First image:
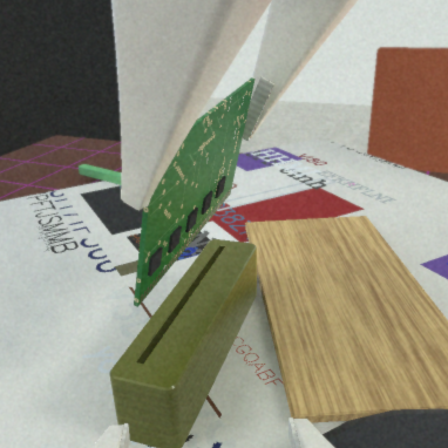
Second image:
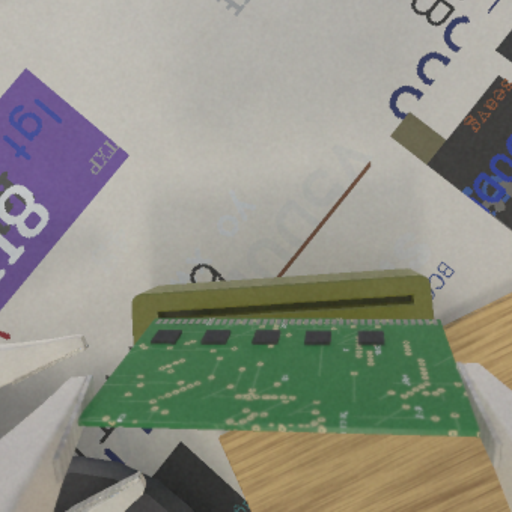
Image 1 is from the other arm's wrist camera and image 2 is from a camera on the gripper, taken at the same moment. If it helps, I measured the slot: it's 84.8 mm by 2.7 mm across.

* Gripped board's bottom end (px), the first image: (190, 240)
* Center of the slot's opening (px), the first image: (188, 293)
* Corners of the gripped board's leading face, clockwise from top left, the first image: (225, 195), (228, 196), (140, 303), (136, 302)
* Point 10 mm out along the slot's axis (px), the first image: (186, 271)
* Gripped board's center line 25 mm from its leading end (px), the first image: (199, 183)
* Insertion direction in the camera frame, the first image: [0.05, 0.90, 0.44]
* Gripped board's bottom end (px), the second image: (292, 321)
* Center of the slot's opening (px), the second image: (284, 308)
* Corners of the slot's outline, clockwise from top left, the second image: (160, 312), (410, 295), (411, 303), (160, 320)
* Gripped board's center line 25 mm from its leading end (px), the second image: (283, 362)
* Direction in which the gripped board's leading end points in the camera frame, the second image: [0.13, -0.14, 0.98]
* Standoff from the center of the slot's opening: 22 mm
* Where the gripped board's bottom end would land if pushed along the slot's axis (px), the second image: (294, 309)
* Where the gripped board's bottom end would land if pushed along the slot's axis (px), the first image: (193, 288)
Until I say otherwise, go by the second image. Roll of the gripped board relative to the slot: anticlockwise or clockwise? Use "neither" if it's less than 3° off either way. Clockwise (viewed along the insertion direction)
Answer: neither
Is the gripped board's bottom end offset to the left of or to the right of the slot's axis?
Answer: Right
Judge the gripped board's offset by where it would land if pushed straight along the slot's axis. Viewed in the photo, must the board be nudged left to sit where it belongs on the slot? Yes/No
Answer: Yes
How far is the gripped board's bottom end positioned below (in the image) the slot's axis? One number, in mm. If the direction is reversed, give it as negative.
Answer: 1
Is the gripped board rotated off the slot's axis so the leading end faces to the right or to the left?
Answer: Right
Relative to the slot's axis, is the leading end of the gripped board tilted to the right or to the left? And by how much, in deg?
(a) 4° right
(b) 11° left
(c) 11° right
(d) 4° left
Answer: a
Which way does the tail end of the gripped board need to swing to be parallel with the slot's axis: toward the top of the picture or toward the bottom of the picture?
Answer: Up
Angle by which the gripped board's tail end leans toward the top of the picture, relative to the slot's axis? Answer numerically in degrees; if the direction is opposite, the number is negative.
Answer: -14
